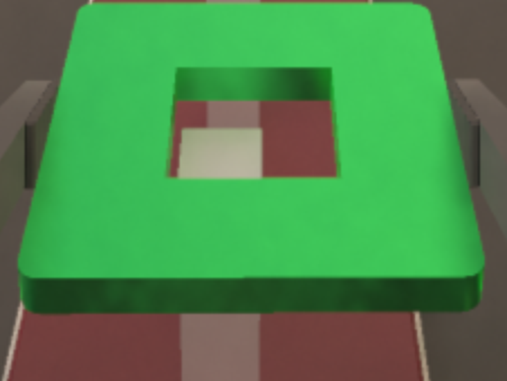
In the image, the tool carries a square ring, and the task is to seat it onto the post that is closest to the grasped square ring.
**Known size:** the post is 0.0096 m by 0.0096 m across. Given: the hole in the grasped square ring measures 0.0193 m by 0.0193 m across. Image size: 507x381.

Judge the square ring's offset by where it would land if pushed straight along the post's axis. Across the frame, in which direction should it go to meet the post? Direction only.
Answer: left
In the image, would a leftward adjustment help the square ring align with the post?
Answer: Yes
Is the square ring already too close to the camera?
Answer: Yes
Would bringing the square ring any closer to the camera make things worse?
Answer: Yes
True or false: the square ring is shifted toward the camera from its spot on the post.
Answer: True
